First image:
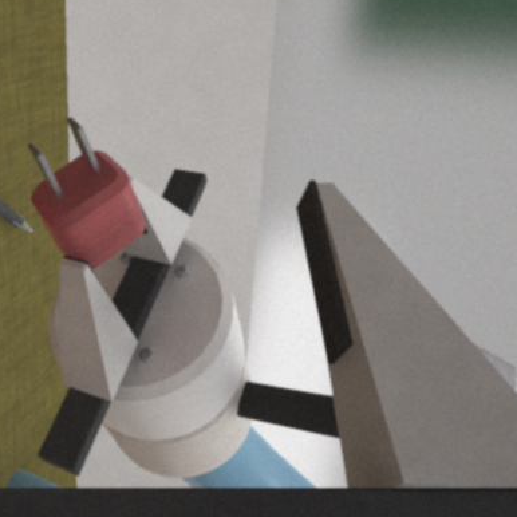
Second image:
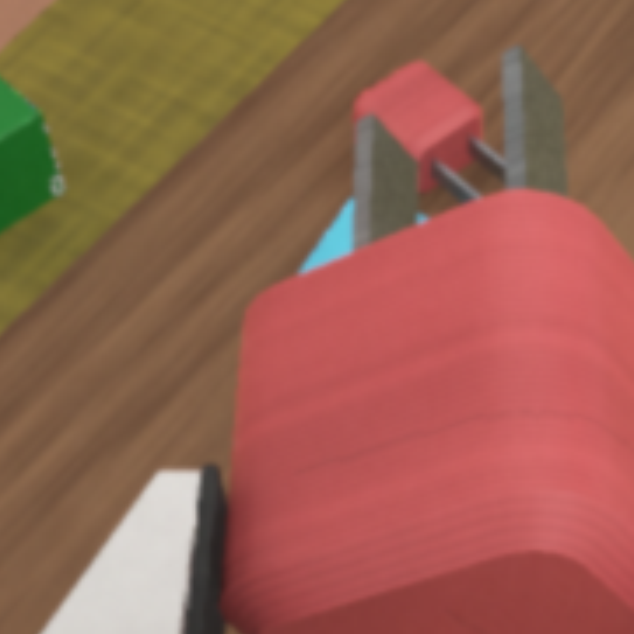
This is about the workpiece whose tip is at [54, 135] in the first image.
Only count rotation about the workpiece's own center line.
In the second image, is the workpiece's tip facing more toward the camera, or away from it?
Away

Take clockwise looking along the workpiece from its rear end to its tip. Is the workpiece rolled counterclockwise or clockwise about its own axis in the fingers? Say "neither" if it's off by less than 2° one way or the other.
Counterclockwise

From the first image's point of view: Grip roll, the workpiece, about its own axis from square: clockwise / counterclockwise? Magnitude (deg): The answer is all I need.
32° clockwise
